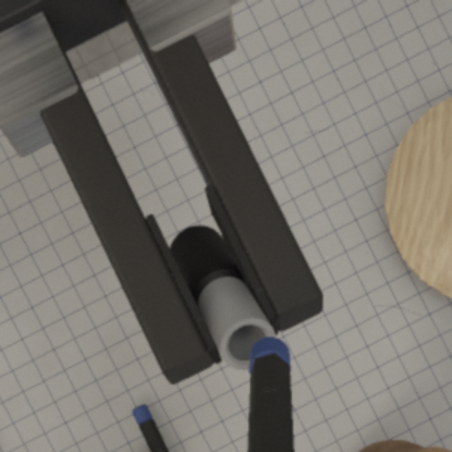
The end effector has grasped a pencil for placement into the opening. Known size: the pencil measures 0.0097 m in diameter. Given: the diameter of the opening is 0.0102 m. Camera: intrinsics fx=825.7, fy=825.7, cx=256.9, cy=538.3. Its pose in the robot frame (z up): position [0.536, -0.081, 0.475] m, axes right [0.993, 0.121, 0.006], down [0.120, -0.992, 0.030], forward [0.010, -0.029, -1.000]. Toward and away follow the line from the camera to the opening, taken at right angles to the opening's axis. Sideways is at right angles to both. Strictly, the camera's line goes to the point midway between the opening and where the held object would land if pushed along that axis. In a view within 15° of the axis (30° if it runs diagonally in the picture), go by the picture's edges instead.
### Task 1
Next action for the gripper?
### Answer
Swing the pencil's back end 12° to the right and 15° away from the viewer, pivoting on its leading end. Move the pencil 3.5 mm to the left and 2.7 mm away from the viewer. Then slide it straight in.
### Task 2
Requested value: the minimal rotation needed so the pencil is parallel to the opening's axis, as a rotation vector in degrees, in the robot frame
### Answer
[5, 15, 10]
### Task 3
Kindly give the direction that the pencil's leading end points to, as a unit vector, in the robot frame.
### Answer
[-0.05, 0.57, -0.82]
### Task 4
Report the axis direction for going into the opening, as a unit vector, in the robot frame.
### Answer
[-0.36, 0.61, -0.71]
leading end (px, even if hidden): x=270, y=354
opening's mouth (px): x=248, y=344
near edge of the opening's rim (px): x=239, y=329
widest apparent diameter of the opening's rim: 40 px
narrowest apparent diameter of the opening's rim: 34 px
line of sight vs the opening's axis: 34°
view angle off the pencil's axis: 24°
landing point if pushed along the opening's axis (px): x=255, y=329
